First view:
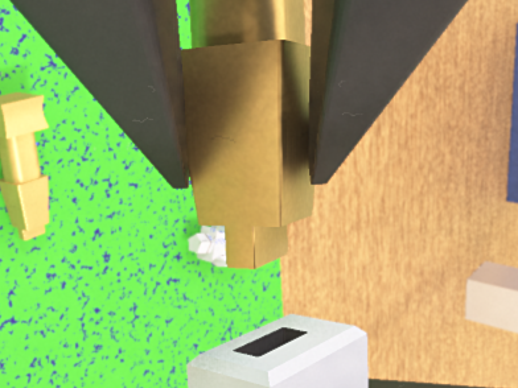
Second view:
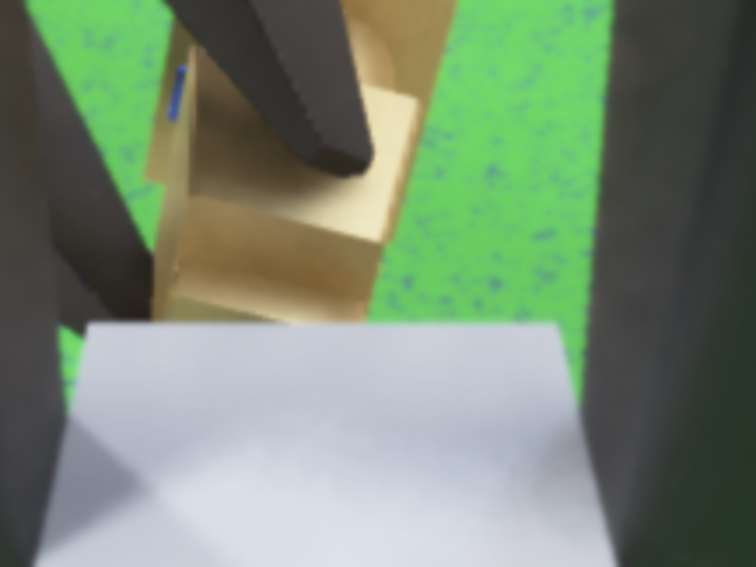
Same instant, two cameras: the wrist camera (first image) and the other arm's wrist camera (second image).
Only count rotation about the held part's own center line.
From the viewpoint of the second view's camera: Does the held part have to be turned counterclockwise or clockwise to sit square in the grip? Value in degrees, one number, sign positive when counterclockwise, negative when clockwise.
-25
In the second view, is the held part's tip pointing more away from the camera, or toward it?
Toward
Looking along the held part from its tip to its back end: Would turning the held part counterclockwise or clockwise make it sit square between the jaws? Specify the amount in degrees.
Clockwise, 25°
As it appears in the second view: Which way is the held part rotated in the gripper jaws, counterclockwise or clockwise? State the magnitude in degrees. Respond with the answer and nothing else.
Counterclockwise, 25°
